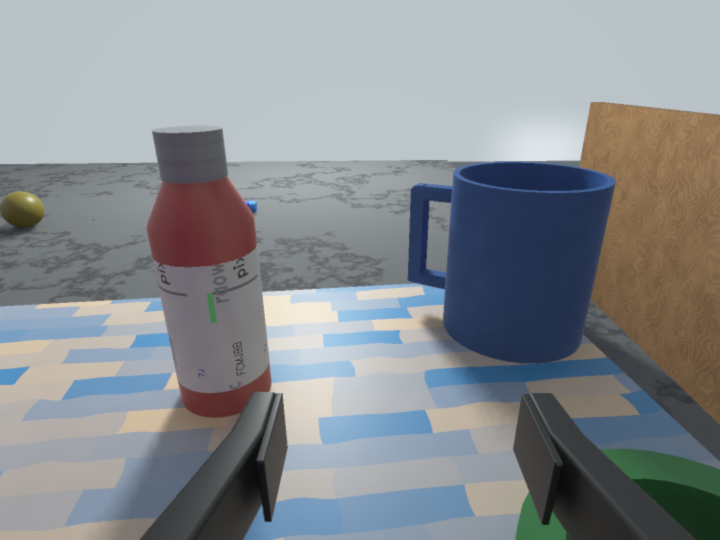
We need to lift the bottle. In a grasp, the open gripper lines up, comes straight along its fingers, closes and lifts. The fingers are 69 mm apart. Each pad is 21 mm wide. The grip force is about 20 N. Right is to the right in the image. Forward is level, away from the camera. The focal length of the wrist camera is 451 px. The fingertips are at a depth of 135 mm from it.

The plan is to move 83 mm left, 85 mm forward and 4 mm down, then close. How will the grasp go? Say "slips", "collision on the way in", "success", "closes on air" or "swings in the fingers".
success
